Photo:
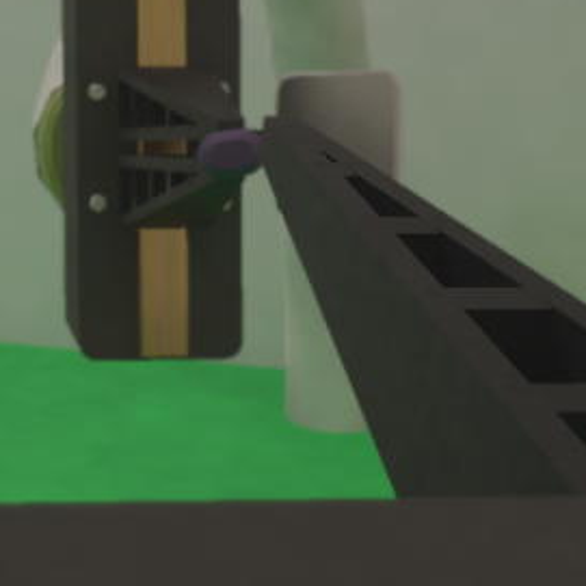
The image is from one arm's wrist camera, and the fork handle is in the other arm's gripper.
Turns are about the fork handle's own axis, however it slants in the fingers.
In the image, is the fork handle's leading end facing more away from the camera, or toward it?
Toward
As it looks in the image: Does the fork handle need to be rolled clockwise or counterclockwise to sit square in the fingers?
Clockwise
